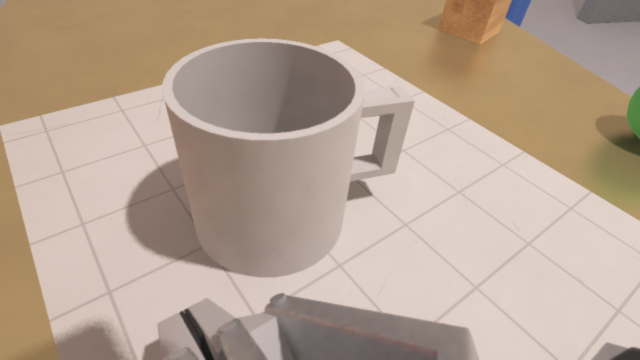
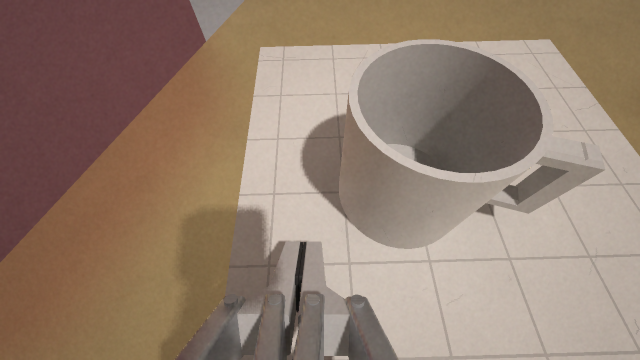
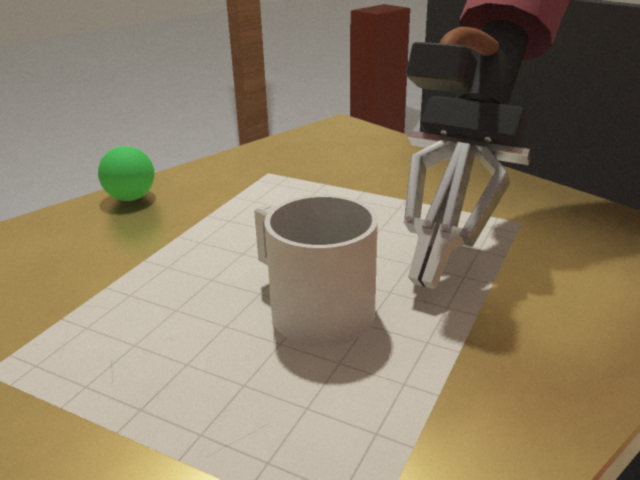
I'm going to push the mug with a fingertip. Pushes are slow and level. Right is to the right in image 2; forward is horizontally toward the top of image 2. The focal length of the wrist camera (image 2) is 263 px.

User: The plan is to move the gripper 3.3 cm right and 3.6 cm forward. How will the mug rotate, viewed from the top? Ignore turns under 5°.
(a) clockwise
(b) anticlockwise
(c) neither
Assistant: a

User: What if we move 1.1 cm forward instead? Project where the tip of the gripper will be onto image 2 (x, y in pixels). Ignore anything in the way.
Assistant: (304, 235)

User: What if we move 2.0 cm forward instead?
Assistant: (304, 220)

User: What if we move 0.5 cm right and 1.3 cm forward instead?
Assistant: (313, 232)

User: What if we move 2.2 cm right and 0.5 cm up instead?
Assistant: (347, 254)

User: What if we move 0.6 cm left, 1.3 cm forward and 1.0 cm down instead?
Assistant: (294, 237)
